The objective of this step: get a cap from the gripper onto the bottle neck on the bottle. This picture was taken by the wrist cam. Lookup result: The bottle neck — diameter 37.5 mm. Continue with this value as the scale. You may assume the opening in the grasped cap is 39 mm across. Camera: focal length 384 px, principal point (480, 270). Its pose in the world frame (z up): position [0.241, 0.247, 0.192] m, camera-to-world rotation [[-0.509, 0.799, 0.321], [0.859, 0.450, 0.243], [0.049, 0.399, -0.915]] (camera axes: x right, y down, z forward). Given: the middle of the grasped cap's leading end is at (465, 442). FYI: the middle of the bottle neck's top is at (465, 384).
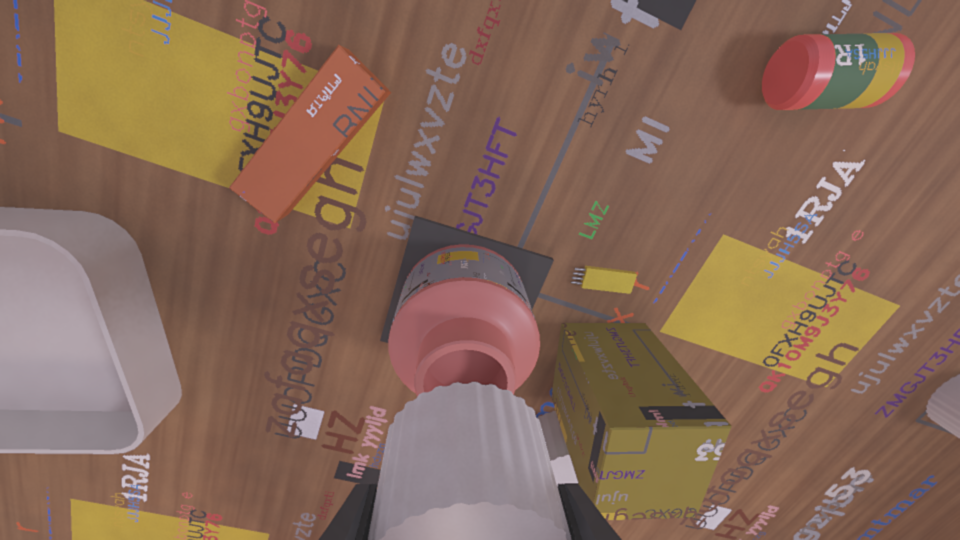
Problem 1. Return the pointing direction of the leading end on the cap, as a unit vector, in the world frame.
[-0.01, -0.03, -1.00]
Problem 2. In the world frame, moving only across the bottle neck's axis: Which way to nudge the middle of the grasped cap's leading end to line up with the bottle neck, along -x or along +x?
+x
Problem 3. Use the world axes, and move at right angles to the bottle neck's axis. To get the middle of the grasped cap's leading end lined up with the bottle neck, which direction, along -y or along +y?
+y
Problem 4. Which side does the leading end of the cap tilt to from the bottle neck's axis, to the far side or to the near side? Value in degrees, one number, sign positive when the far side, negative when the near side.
-1
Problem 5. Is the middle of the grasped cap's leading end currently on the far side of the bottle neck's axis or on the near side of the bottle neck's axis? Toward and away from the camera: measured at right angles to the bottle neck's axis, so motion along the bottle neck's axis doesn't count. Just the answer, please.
Near side
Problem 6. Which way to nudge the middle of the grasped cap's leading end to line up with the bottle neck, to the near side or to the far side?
Far side
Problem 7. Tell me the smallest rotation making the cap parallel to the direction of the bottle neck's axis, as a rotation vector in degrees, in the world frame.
[2, 0, 0]
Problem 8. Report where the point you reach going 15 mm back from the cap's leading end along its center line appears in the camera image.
(467, 493)
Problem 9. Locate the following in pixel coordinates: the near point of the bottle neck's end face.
(464, 343)
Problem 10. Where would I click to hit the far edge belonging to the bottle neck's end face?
(466, 422)
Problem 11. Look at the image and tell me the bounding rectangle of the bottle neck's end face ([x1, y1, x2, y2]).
[416, 343, 514, 422]
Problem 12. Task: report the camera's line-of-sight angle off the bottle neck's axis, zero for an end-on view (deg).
40°
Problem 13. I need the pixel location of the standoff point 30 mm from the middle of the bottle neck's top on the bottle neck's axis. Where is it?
(467, 454)
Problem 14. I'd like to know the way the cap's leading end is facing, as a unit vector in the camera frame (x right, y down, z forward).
[-0.07, -0.42, 0.91]
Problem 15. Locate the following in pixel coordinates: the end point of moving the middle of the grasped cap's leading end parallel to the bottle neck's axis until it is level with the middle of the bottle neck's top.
(464, 370)
